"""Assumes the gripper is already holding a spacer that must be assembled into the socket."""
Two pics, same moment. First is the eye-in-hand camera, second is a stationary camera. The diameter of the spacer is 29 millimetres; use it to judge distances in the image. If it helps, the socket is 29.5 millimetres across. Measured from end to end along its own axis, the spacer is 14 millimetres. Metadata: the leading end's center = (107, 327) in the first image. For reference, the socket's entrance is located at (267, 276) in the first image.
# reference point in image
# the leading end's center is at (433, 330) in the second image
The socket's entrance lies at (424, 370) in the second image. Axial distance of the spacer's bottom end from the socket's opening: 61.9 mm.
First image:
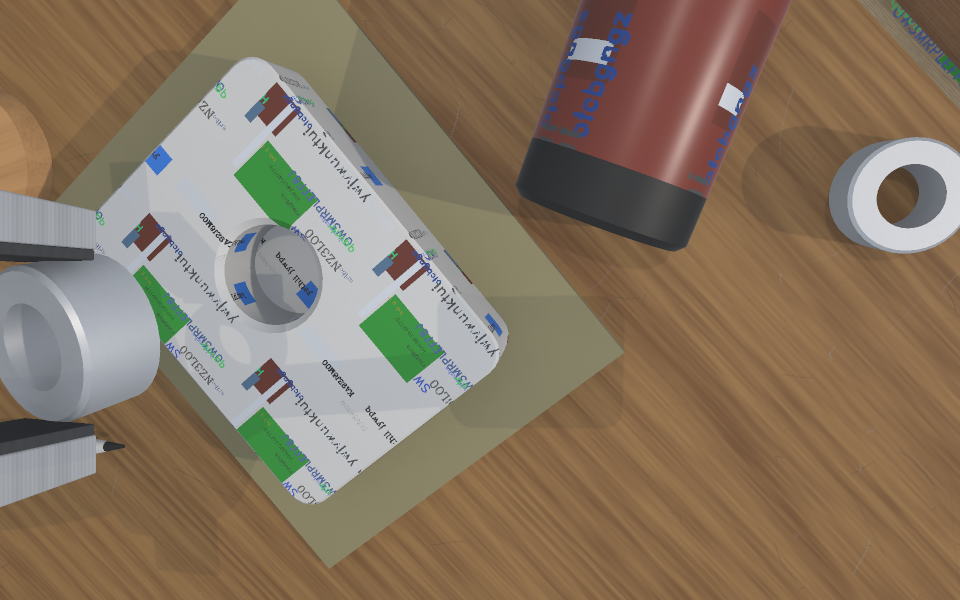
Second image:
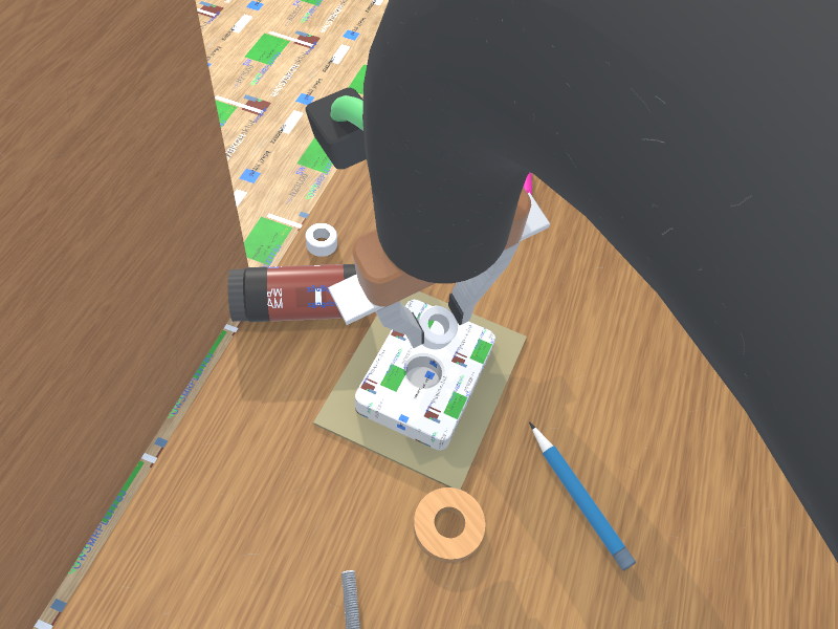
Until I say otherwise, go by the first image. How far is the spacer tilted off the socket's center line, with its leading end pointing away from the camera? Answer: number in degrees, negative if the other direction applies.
-16
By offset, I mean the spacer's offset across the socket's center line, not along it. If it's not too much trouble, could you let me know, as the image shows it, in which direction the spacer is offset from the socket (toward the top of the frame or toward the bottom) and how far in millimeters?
Toward the bottom of the frame, 0.9 mm
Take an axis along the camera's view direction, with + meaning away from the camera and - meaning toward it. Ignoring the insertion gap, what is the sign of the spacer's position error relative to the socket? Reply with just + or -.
+
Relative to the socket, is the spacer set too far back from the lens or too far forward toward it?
Too far back from the lens, 1.1 mm.
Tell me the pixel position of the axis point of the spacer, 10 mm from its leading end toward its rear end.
(55, 341)
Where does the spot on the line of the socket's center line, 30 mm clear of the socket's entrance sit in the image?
(206, 293)
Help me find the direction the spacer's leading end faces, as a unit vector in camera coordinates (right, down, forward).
[0.43, -0.22, 0.88]
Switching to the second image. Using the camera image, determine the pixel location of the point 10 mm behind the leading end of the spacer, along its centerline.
(437, 326)
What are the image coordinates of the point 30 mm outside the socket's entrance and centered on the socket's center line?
(427, 352)
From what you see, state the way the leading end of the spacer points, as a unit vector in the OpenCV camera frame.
[-0.24, 0.34, 0.91]
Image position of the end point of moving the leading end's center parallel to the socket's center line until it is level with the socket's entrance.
(426, 371)
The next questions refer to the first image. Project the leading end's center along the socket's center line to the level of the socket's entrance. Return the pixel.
(265, 280)
